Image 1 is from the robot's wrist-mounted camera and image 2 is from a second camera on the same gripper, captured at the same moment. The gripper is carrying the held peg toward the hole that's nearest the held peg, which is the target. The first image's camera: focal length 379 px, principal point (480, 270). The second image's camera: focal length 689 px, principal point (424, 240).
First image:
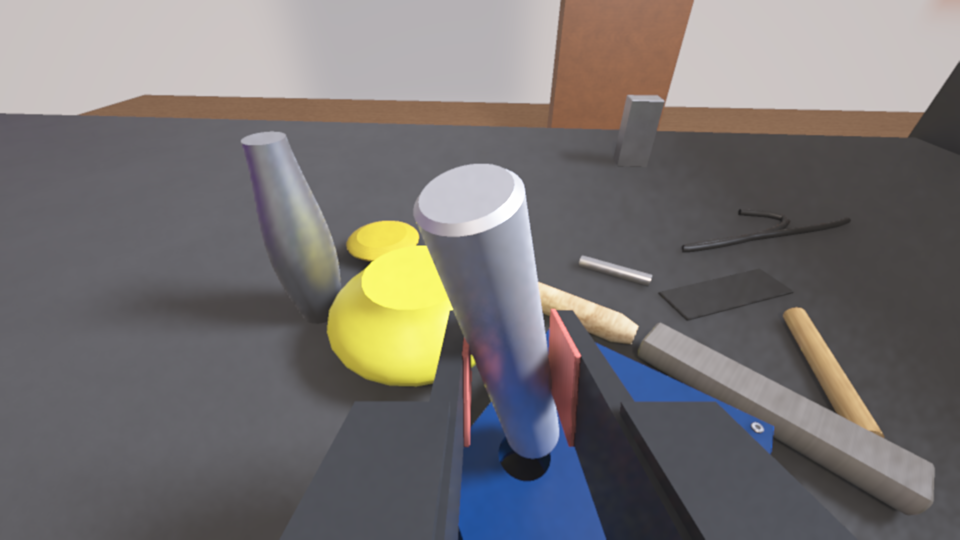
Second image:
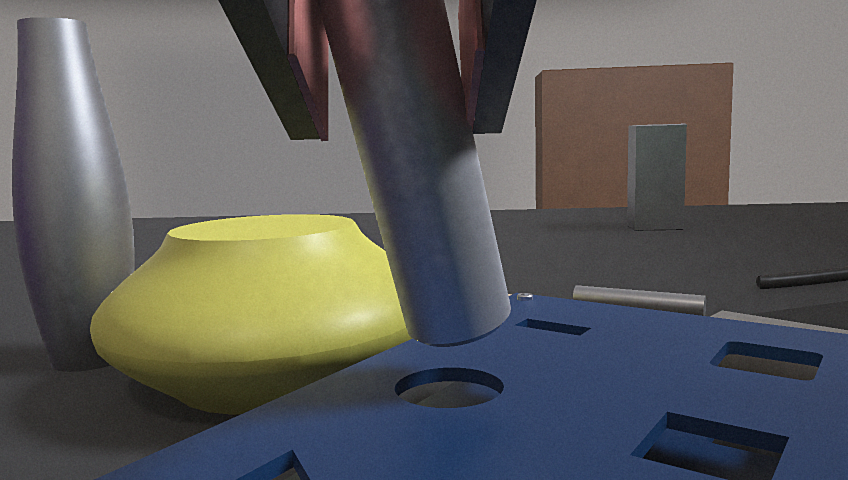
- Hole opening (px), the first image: (524, 454)
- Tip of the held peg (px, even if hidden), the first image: (532, 431)
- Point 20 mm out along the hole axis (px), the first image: (528, 423)
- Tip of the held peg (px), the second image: (460, 324)
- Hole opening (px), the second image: (449, 386)
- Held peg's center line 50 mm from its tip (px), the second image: (388, 30)
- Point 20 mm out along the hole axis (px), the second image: (445, 271)
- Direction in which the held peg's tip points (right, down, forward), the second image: [0.23, 0.92, 0.31]
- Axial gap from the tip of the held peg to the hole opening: 0.010 m
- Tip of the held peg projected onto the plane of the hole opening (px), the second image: (461, 379)
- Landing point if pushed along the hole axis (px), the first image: (530, 446)
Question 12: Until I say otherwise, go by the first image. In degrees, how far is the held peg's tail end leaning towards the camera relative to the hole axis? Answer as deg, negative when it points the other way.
11
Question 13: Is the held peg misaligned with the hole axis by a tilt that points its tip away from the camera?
Yes
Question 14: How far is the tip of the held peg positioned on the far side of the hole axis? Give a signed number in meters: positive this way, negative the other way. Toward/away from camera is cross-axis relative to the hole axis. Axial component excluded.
0.003
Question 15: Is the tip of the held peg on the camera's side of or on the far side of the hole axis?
Far side
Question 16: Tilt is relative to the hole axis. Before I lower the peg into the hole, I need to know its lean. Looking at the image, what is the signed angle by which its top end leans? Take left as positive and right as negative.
9°
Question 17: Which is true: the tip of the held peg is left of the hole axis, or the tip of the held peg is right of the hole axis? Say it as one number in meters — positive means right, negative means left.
0.002
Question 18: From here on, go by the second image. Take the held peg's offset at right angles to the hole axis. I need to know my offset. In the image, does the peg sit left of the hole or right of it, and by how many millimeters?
Right of it, 2 mm
